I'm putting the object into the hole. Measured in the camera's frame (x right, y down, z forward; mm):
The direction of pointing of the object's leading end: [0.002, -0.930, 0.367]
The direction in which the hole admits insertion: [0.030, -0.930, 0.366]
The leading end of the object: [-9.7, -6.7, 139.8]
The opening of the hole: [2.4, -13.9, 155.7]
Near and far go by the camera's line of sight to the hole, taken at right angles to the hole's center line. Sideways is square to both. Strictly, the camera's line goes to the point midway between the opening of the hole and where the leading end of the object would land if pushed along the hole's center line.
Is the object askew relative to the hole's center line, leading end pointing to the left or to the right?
left
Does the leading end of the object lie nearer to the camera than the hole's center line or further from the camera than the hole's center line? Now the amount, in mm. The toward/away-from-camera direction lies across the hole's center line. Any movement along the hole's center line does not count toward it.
12 mm nearer
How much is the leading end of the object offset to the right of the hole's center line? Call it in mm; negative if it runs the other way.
-12
